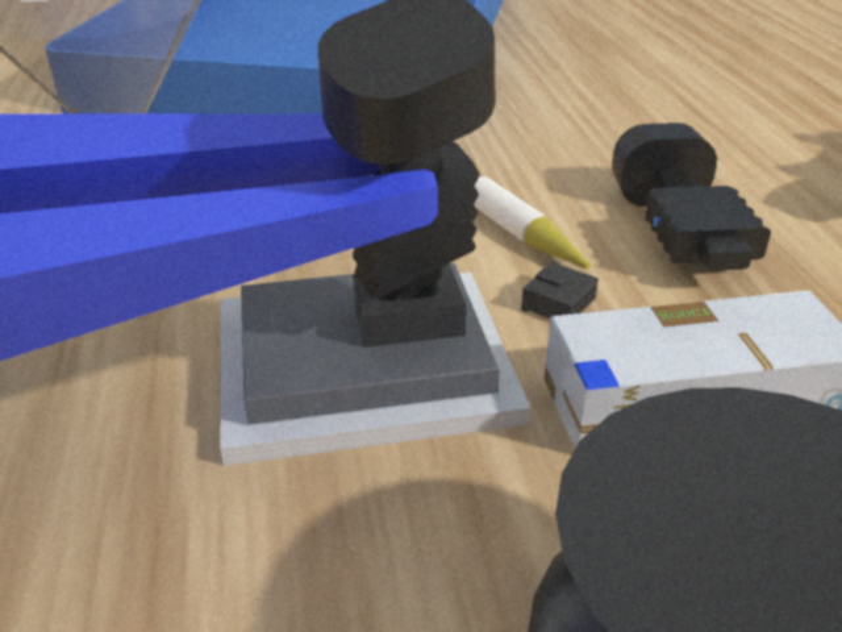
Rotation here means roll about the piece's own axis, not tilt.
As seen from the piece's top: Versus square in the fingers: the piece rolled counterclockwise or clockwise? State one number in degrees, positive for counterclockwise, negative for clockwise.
20
